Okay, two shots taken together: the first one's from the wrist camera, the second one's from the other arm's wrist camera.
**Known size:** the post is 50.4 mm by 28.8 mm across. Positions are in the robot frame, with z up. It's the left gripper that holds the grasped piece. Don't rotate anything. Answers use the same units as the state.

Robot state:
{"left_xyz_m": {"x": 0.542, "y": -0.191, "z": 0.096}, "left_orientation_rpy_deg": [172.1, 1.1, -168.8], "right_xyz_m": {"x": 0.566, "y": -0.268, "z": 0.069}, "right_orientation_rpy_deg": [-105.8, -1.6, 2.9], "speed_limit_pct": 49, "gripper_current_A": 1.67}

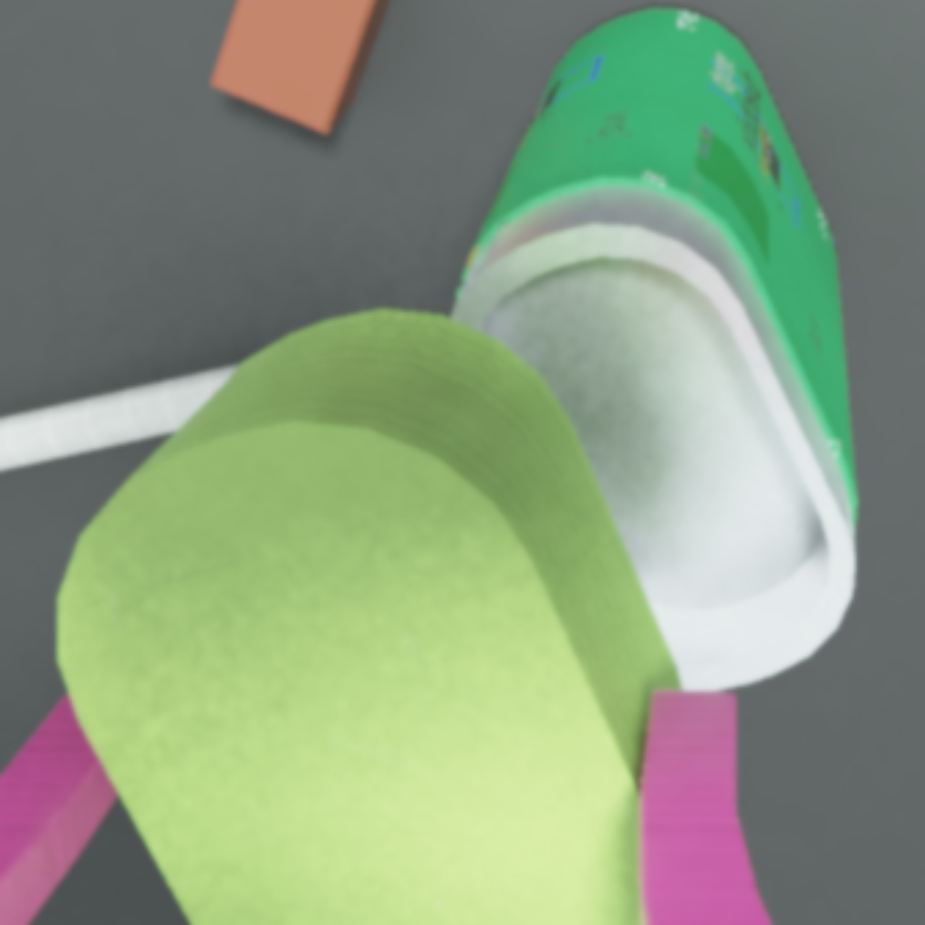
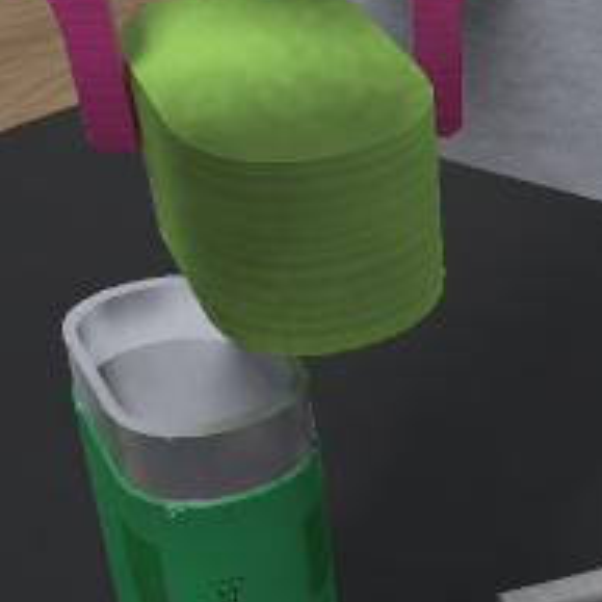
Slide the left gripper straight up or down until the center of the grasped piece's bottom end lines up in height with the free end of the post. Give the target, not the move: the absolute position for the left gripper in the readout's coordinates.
{"x": 0.542, "y": -0.191, "z": 0.083}

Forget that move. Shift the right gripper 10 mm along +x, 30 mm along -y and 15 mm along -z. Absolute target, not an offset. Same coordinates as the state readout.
{"x": 0.576, "y": -0.298, "z": 0.054}

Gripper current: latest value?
1.67 A
